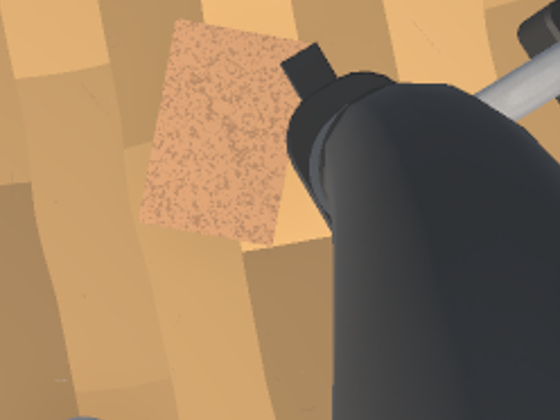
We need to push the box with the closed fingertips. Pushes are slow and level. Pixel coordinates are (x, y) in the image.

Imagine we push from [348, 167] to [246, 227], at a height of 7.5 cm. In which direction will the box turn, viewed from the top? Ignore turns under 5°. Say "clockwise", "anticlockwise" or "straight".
clockwise
